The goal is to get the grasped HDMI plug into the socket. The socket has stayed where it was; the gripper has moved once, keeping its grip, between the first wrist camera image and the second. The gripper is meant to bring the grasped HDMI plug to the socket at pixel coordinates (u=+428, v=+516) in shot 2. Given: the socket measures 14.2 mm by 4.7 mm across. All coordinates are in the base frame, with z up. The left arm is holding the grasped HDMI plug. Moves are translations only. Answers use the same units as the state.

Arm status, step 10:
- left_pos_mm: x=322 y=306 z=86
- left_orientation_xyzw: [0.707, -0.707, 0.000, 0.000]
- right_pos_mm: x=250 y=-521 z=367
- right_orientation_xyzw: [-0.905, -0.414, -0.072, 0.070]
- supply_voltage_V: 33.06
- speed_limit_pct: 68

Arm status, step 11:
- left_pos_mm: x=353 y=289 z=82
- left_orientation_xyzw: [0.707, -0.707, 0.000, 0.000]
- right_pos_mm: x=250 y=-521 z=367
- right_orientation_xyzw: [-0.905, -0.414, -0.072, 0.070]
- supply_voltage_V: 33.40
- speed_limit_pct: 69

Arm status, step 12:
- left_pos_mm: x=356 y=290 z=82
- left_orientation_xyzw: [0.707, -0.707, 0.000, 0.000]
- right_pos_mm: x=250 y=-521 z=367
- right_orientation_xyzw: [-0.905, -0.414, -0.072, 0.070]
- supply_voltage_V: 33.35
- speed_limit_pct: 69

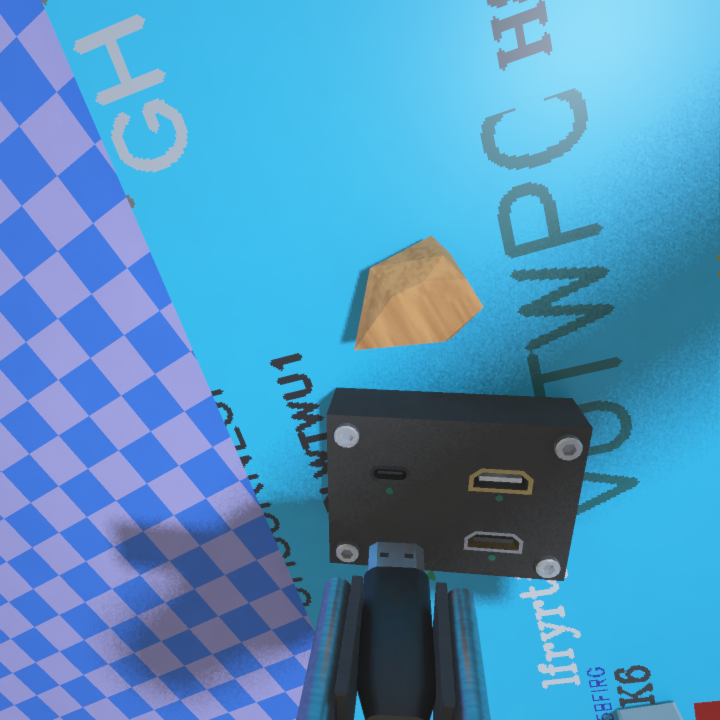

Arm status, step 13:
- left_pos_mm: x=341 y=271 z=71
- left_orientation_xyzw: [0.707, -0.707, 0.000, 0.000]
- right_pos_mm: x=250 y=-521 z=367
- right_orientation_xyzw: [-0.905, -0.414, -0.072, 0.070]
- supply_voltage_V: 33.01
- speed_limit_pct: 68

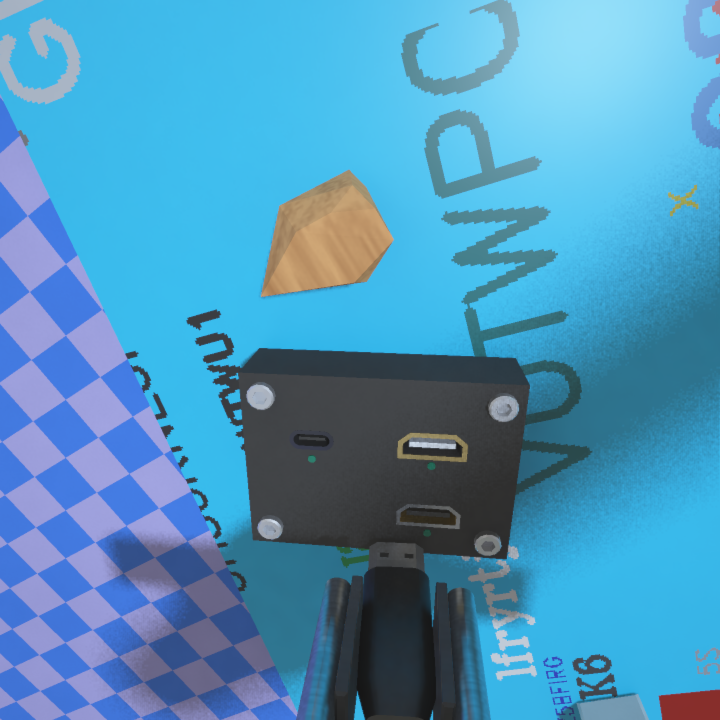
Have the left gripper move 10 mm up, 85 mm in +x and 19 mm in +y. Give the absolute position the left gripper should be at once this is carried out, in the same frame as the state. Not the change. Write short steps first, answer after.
Now at x=341 y=271 z=71
Move by x=85 y=19 z=10
x: 341 + 85 = 426
y: 271 + 19 = 290
z: 71 + 10 = 81
=> x=426 y=290 z=81
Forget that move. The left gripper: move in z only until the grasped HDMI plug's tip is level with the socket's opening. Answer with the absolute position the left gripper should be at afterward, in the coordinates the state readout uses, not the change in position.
x=341 y=271 z=69
